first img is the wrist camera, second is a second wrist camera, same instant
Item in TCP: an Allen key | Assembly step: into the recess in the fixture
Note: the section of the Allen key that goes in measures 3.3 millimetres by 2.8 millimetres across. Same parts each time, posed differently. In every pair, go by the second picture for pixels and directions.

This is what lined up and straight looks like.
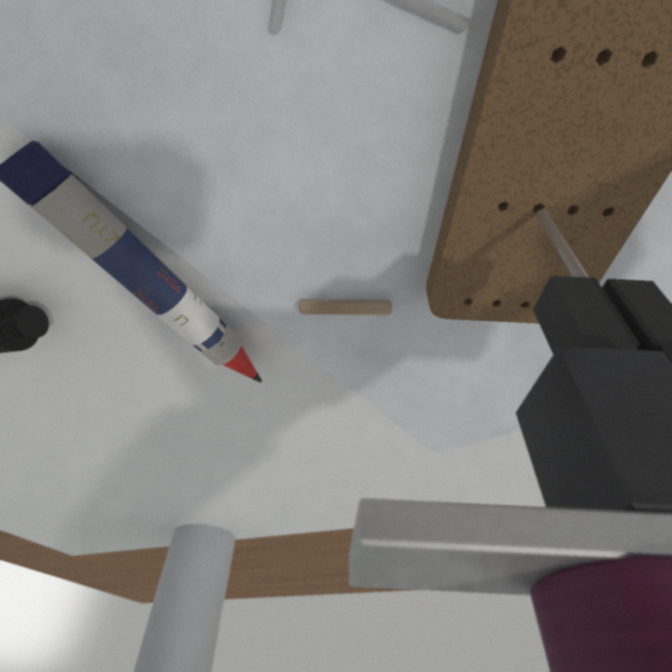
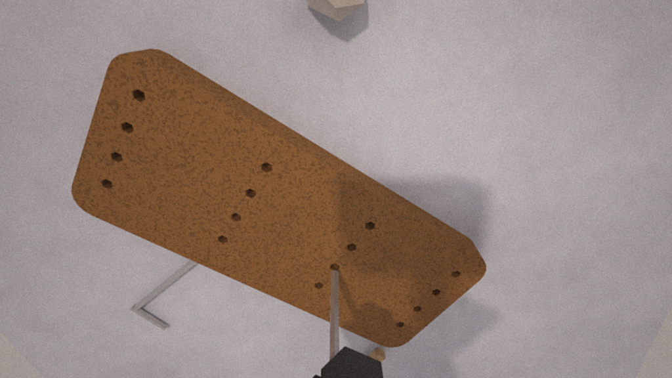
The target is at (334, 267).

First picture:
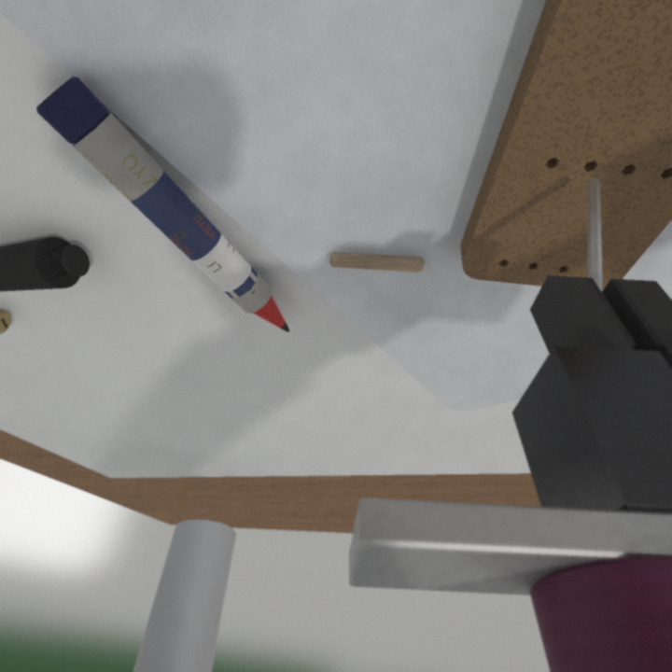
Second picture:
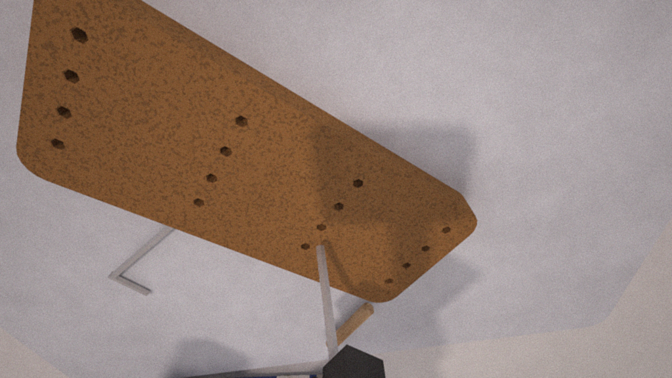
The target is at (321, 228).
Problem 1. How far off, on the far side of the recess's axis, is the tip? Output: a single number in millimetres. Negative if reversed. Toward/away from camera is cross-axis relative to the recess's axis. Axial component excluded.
1.1
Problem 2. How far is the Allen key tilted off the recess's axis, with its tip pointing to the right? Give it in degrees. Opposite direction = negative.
-5
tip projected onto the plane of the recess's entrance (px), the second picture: (319, 230)
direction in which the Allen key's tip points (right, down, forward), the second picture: [-0.14, -0.74, 0.65]
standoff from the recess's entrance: 8.7 mm

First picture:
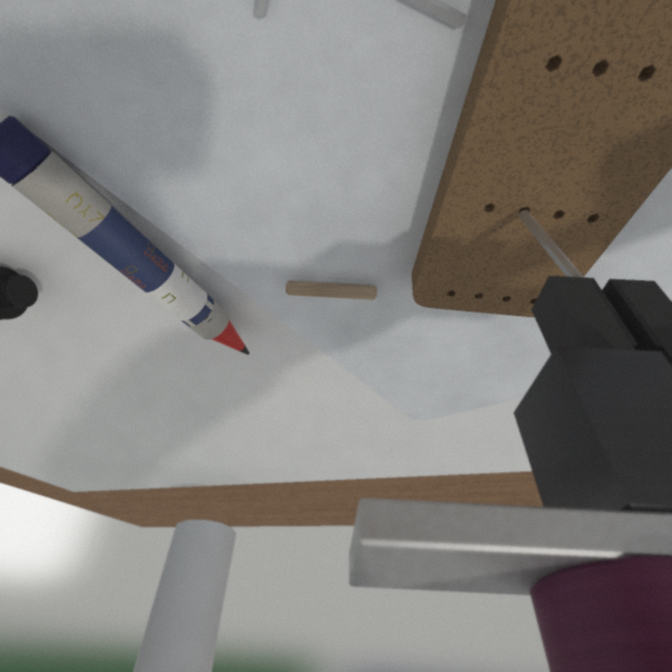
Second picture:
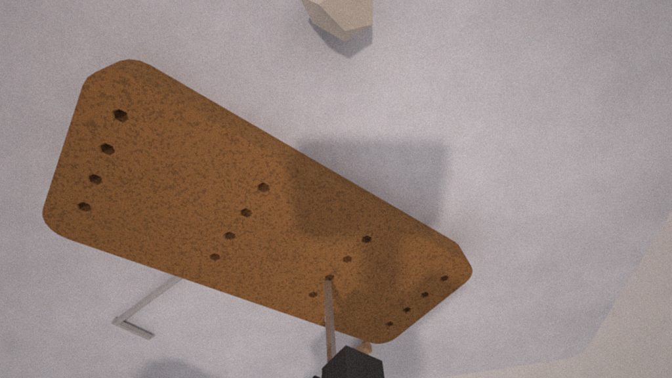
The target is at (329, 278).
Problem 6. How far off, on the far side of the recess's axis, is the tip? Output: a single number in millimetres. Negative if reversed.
0.4
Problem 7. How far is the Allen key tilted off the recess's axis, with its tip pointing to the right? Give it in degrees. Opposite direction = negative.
1
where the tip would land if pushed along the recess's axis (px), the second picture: (327, 279)
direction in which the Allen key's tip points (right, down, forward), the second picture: [-0.06, -0.37, 0.93]
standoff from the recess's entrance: 2.0 mm

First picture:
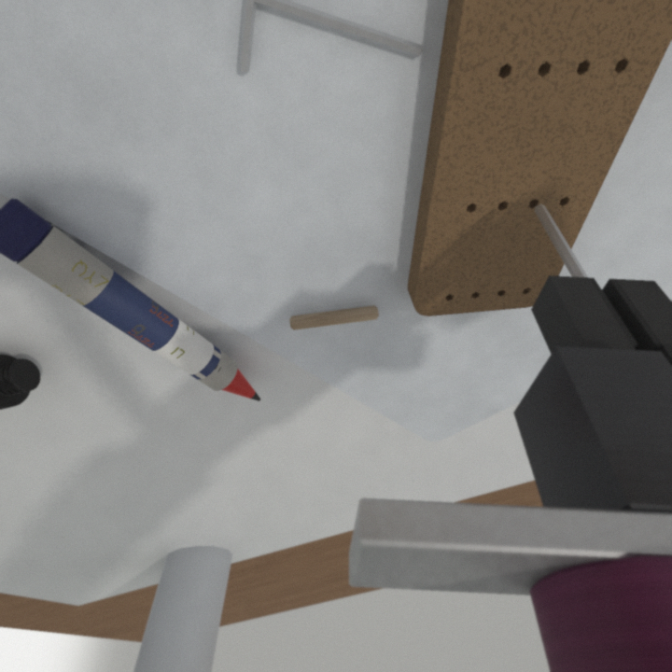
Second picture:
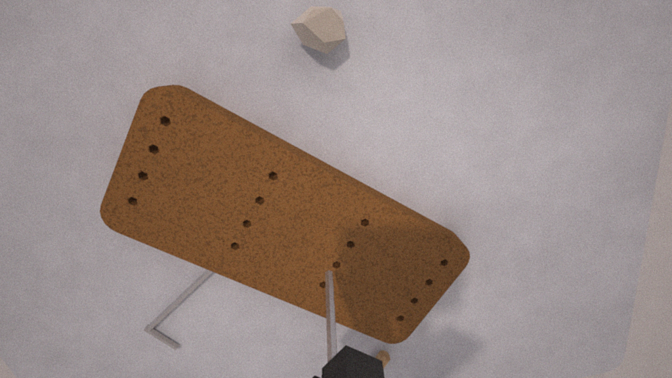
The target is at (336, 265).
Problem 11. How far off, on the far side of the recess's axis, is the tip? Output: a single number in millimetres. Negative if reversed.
-7.4
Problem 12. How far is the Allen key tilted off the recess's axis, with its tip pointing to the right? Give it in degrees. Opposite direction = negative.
2
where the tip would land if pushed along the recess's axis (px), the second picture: (327, 252)
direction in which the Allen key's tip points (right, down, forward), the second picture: [-0.05, -0.48, 0.88]
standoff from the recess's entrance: 15.3 mm
